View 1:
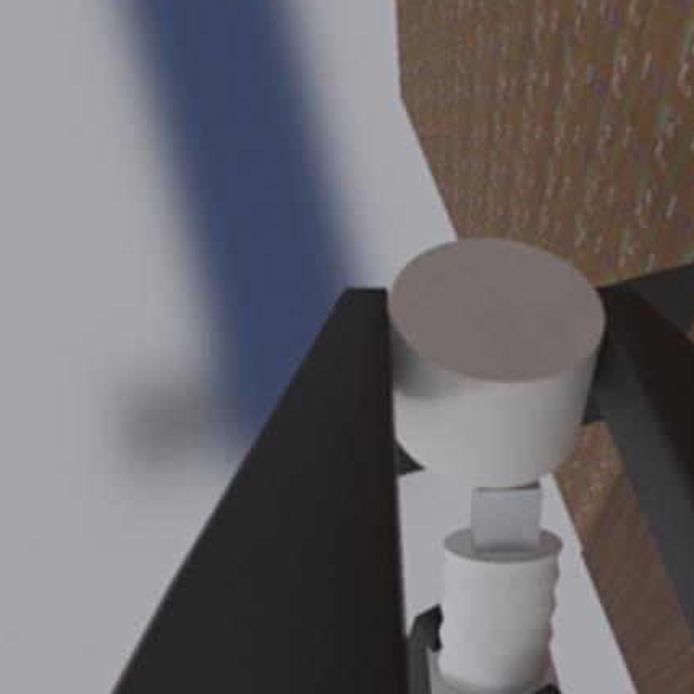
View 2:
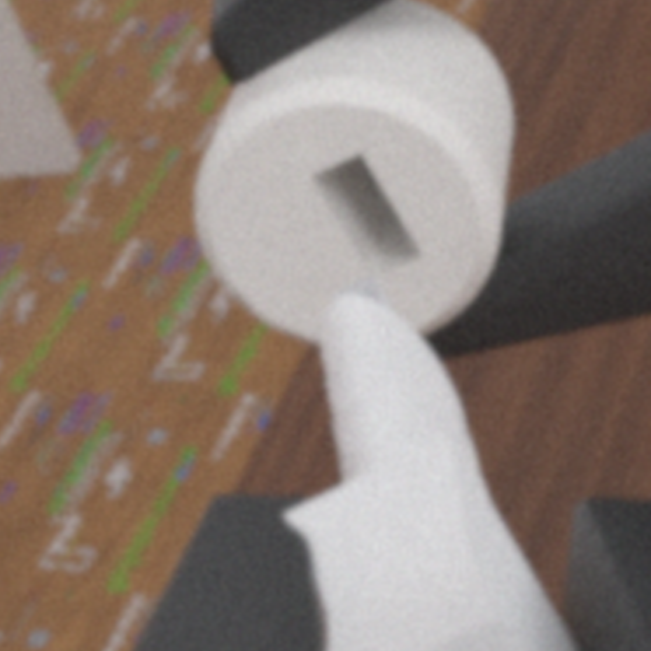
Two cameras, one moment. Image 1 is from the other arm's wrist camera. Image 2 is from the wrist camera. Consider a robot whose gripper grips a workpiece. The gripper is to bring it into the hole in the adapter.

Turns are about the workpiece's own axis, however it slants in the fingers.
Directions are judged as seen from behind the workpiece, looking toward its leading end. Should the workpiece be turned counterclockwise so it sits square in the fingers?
no

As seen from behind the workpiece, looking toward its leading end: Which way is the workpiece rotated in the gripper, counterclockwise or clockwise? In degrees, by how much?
31° counterclockwise

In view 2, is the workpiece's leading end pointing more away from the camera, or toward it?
away

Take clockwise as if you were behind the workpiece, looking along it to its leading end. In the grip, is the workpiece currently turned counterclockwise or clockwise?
counterclockwise
